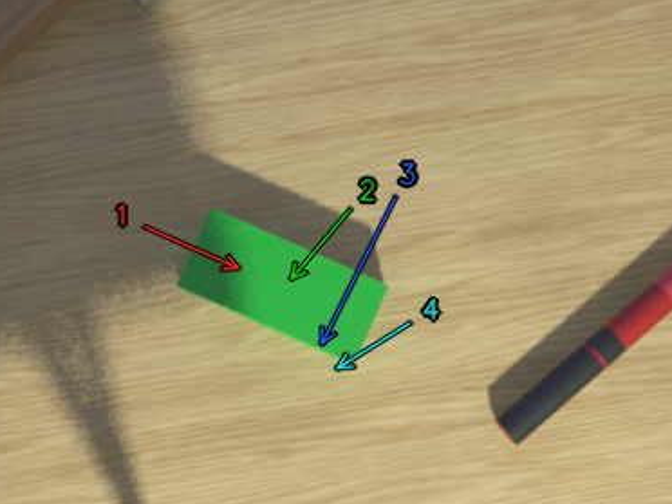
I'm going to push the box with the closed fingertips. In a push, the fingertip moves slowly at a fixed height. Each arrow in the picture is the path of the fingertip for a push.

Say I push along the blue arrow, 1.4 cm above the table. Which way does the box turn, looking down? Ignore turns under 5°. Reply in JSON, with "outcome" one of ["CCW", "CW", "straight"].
{"outcome": "CW"}
